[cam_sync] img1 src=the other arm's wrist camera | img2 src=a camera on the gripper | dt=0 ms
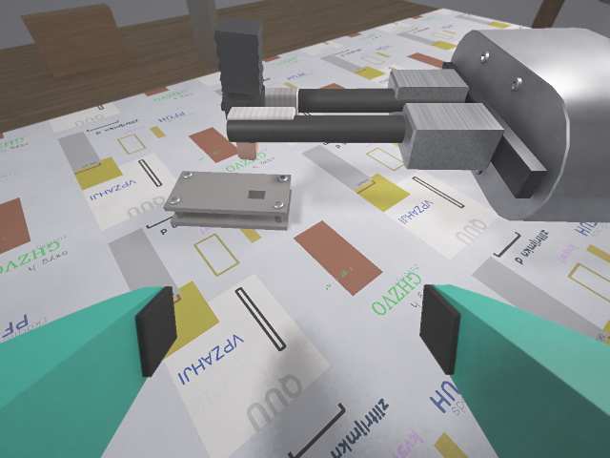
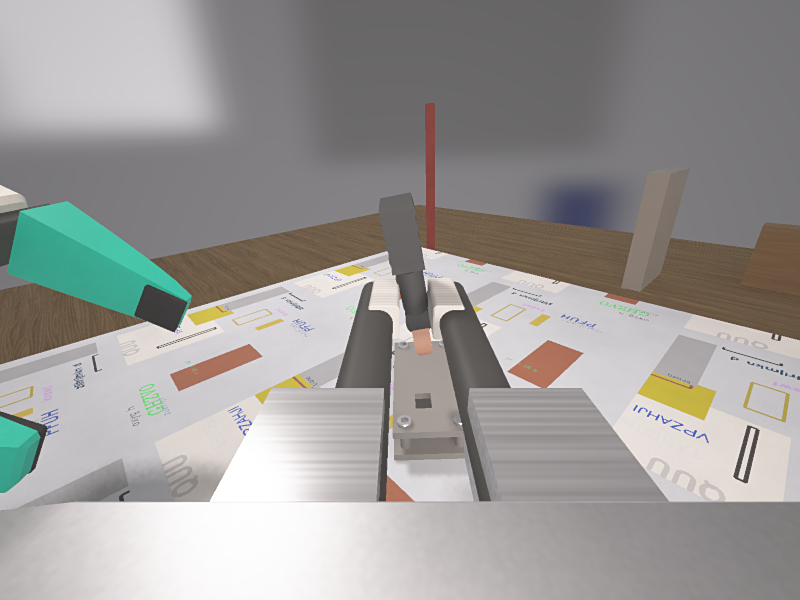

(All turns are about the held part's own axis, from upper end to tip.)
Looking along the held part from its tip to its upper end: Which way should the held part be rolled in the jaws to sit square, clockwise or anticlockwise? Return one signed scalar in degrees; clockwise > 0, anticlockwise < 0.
-1
